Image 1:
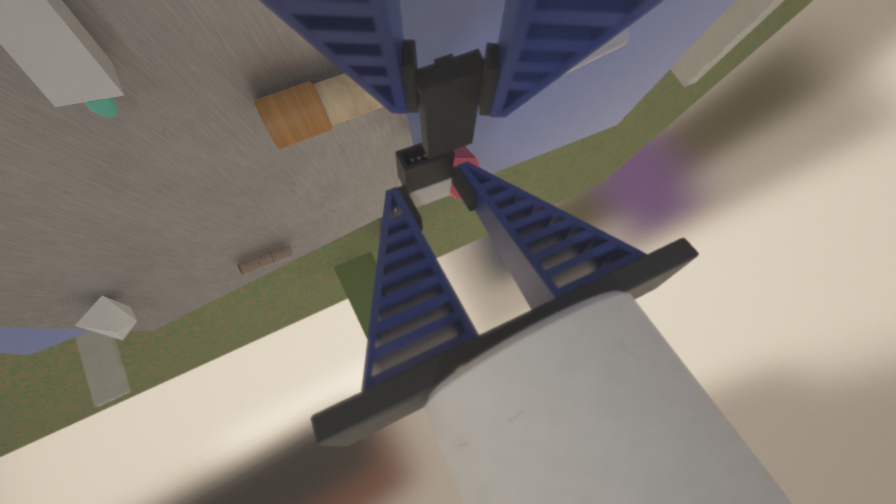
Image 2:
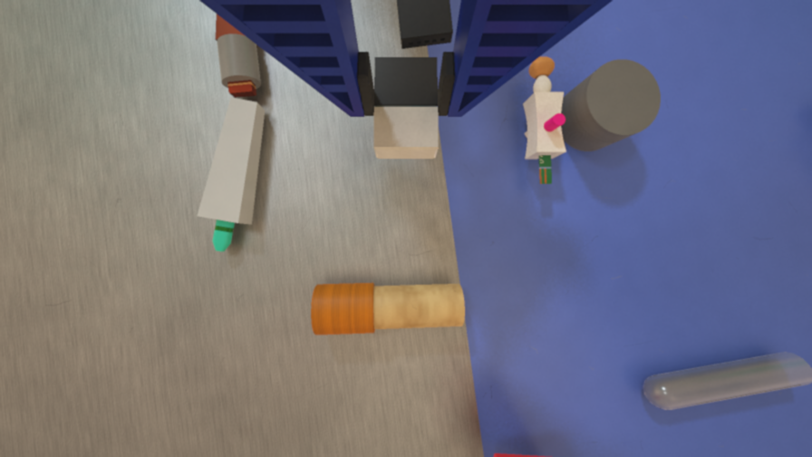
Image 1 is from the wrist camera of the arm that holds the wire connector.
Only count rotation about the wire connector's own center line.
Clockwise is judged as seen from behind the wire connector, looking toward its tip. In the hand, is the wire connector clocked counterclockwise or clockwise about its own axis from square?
Counterclockwise
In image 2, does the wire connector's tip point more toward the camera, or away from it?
Toward
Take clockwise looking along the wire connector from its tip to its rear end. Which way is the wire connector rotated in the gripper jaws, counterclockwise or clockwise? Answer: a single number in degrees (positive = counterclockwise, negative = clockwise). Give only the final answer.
-24
